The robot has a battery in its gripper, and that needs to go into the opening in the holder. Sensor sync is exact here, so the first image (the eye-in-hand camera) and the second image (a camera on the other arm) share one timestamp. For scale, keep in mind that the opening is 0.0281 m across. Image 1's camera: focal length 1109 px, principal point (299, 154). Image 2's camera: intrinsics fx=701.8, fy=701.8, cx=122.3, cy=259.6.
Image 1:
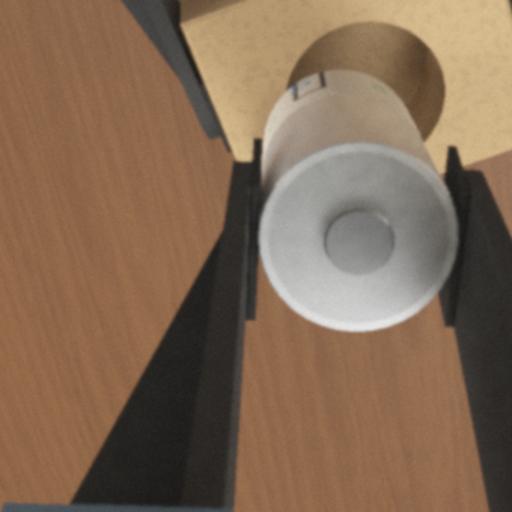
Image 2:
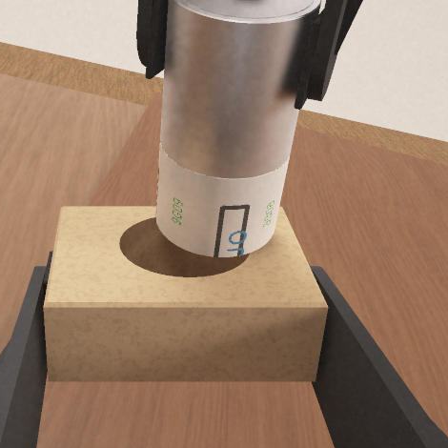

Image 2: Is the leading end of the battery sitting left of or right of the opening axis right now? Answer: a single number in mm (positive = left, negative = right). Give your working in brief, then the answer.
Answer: Tip at (214, 219), opening at (184, 243)
Gap along the axis ≈ 3.4 mm
Pushed straight in, it lands at (213, 233)
Its miss has a component of 28.7 px right
Scale that way ≈ 4.62 px/mm
Offset = 28.7 / 4.62 = 6.2 mm
Final answer: -6.2
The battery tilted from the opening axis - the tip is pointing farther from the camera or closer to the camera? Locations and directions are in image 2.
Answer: farther
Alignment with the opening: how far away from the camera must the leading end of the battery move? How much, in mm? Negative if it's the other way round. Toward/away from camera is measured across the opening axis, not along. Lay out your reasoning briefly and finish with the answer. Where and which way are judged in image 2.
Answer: Image 2: tip at (214, 219), opening at (184, 243)
Image 1: tip at (339, 143), opening at (365, 98)
Let g be the gap along the axis, d the offset away from image 2's camera, and s the offset to the right in image 2
s ≈ 6.2 mm
In image 2 it looks 5.6 mm out along the axis: 0.88 g + 0.47 d - 0.01 s = 5.6
In image 1 it looks 5.6 mm out along the axis: 0.42 g + 0.9 d - 0.15 s = 5.6
Solving: g = 3.4 mm, d = 5.7 mm
Final answer: -5.7
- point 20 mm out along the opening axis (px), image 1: (385, 148)
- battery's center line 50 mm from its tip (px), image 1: (358, 239)
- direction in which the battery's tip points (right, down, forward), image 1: [-0.02, -0.26, 0.97]
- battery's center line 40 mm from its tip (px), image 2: (237, 45)
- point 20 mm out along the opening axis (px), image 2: (188, 155)
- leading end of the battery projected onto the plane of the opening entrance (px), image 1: (336, 135)
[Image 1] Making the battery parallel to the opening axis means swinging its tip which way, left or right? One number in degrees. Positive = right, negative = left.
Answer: -1
